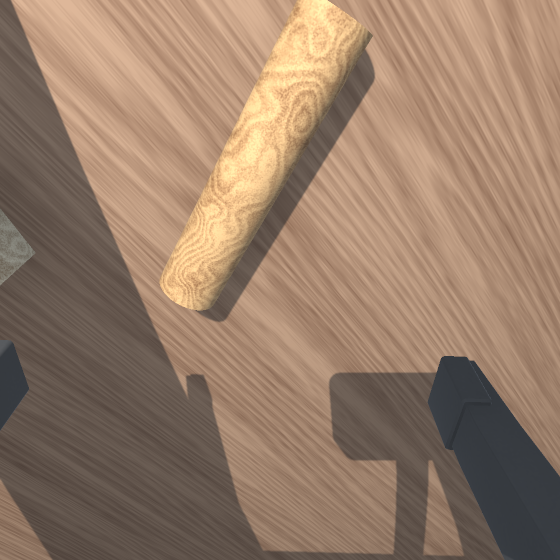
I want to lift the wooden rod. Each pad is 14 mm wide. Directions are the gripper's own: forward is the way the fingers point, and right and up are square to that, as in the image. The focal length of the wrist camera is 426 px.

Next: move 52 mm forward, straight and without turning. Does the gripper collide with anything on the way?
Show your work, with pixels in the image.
Path of the gripper's tip: (229, 372) to (244, 273)
Height above the table: 108 mm to 56 mm
Nothing is in the way.
Answer: No.

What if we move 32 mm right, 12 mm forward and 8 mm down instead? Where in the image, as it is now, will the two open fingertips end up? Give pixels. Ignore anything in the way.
(162, 362) and (523, 374)

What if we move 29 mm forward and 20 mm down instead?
(83, 351) and (394, 362)

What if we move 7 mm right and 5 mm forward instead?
(59, 353) and (453, 367)

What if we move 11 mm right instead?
(67, 367) and (476, 381)
